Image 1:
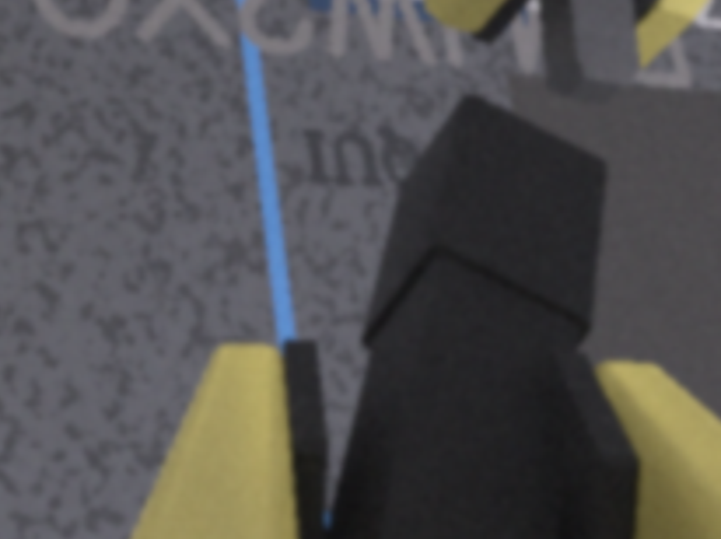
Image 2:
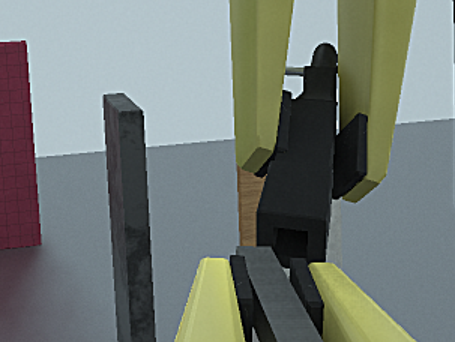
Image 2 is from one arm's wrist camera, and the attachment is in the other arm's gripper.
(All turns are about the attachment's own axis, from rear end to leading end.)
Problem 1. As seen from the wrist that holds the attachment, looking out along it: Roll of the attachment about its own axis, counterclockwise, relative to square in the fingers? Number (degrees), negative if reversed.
-22

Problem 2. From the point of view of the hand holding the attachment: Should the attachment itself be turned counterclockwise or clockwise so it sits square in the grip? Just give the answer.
counterclockwise
